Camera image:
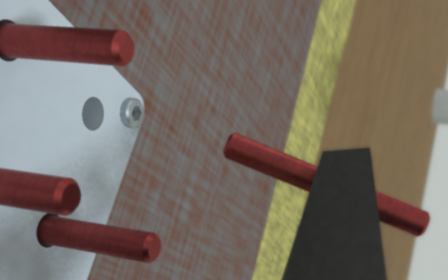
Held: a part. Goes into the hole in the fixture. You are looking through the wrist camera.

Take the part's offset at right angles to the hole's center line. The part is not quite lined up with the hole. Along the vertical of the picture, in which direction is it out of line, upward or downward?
Downward

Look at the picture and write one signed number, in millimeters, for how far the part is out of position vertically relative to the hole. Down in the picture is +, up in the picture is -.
+3 mm

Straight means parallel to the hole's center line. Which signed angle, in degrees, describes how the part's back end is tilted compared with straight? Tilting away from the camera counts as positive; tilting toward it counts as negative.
+17.6°

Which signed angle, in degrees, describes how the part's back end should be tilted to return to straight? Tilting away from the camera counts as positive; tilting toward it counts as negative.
-17.6°

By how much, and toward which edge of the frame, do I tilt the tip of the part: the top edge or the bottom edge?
16.1° toward the bottom edge

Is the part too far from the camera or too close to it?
Too far from the camera, by 7 mm.

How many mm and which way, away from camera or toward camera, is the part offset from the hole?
7 mm away from the camera.

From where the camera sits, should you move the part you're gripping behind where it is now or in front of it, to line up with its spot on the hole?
In front
